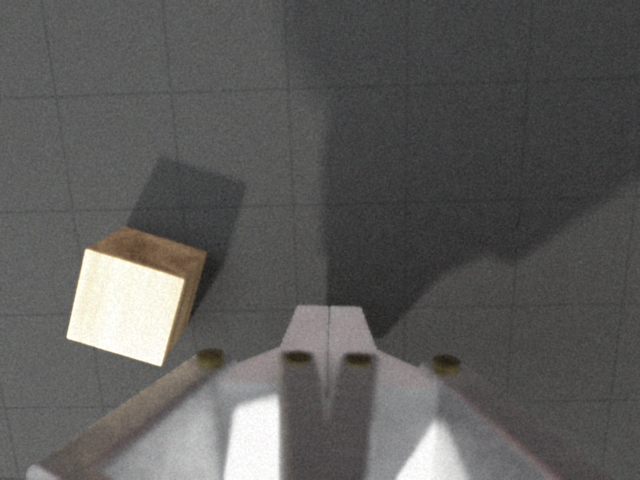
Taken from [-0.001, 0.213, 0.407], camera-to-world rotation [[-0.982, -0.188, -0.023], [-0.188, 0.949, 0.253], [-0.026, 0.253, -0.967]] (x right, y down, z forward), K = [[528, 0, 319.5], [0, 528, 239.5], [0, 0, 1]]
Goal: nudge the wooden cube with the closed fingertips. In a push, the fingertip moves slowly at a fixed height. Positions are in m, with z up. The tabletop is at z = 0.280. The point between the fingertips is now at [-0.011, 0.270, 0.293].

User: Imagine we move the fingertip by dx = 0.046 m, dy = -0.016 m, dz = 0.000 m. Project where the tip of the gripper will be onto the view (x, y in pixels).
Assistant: [141, 252]

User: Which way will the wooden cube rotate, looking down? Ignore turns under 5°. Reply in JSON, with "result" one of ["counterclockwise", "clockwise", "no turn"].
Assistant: {"result": "counterclockwise"}

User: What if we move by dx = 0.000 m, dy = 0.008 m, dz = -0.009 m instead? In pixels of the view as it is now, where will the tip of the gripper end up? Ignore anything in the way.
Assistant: [322, 366]
